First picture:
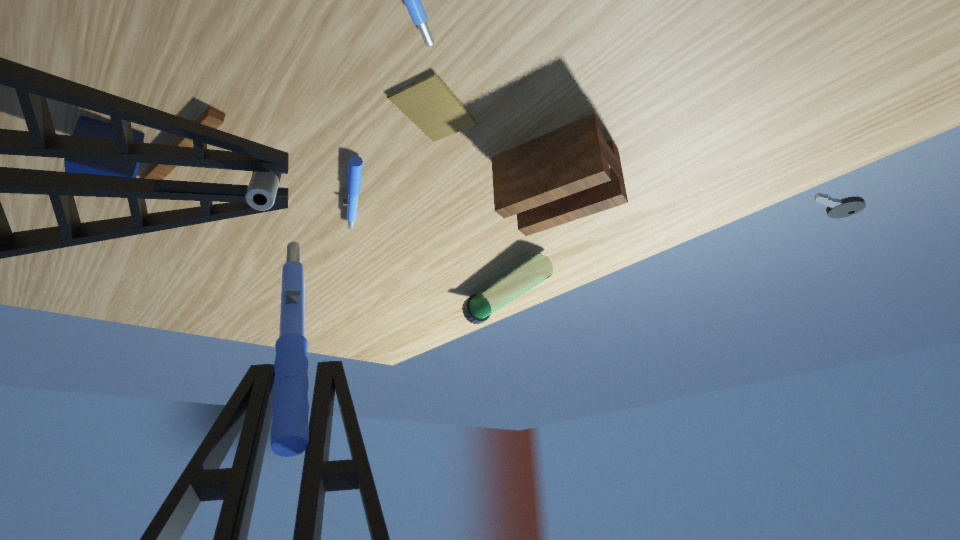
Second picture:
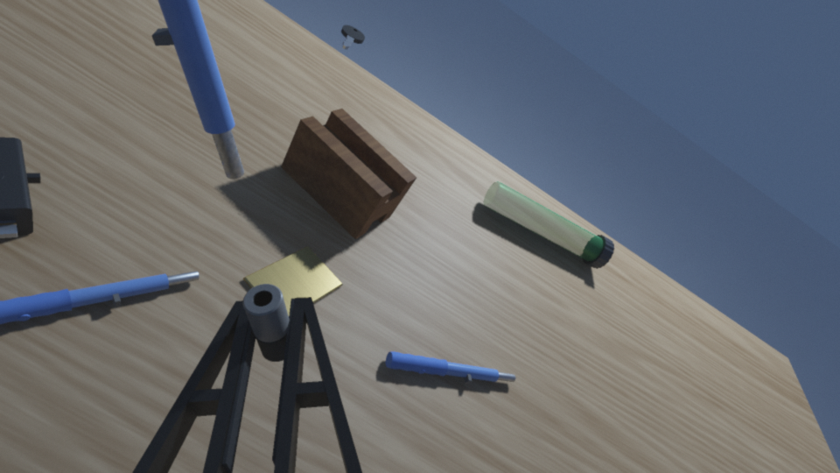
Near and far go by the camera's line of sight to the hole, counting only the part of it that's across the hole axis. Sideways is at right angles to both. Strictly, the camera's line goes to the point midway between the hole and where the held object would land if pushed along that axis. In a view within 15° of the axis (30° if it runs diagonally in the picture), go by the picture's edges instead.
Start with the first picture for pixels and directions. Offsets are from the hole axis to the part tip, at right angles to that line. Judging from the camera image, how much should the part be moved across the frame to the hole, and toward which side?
13.1 mm toward the left

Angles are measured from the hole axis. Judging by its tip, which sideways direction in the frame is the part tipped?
Left

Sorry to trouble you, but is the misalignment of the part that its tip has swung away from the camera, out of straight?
Yes
